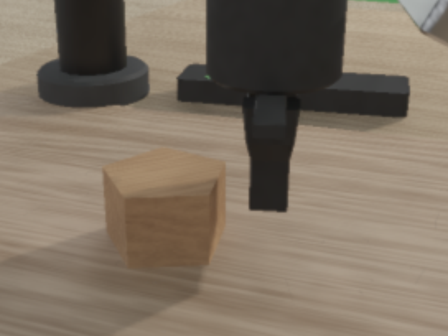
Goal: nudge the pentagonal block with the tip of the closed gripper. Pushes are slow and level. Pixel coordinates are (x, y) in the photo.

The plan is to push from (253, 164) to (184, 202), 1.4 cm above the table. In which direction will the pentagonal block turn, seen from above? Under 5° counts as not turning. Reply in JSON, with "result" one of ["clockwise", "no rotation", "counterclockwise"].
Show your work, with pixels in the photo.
In the photo, it goes mostly left.
The center of mass is at (165, 206). Projected to the push's height, it's at (165, 213).
The push's line passes through the center of mass.
Pushing left, through the center of mass, slides it with almost no turn.
Answer: {"result": "no rotation"}
